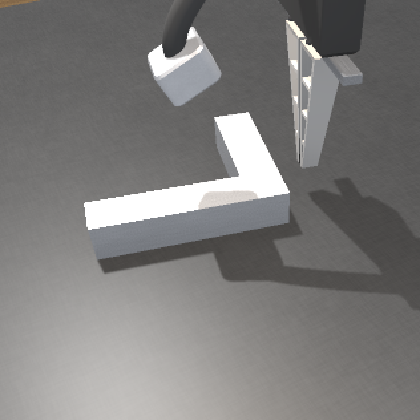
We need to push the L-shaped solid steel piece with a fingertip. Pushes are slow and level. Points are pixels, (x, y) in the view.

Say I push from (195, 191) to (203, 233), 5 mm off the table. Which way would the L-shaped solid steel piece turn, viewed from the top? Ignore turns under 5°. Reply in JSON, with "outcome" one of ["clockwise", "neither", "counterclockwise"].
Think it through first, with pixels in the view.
In the view, it goes mostly down.
The center of mass is at (212, 190). Projected to the push's height, it's at (213, 199).
The push's line passes left of the center of mass.
Pushing down, left of the center of mass, turns it counterclockwise.
Answer: {"outcome": "counterclockwise"}
